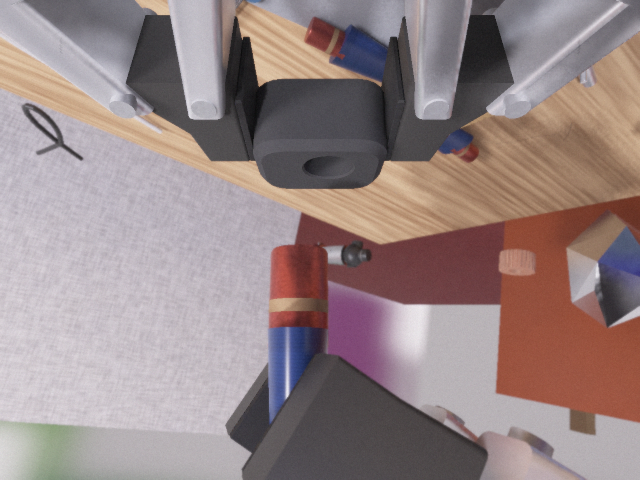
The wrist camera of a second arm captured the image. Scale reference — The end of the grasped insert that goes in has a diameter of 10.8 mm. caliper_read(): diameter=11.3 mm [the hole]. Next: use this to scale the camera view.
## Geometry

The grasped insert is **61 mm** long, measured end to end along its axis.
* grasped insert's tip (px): (299, 251)
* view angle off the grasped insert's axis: 76 deg
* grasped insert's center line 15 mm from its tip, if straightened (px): (298, 332)
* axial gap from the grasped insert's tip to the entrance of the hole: 21.9 mm
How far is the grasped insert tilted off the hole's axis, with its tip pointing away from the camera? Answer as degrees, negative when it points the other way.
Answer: 1
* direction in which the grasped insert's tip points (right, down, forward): [0.00, -0.96, 0.27]
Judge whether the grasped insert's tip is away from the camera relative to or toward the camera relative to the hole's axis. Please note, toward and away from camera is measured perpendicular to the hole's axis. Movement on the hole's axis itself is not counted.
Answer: toward
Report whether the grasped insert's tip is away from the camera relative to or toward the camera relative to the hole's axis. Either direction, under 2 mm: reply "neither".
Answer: toward
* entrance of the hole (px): (328, 168)
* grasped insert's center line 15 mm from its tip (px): (298, 332)
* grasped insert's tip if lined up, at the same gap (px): (328, 261)
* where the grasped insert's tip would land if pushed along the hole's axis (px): (300, 146)
